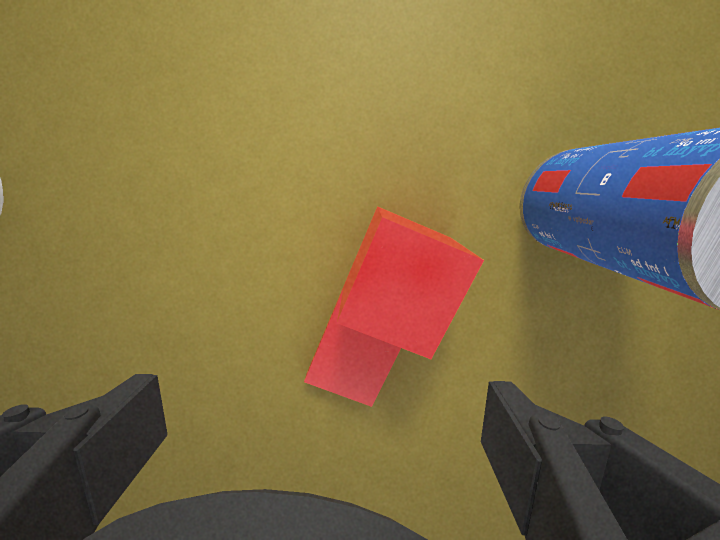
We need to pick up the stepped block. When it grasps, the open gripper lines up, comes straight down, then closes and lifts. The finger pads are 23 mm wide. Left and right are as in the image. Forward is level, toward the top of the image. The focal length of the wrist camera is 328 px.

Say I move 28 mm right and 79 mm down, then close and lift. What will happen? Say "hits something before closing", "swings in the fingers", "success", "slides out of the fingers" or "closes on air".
success
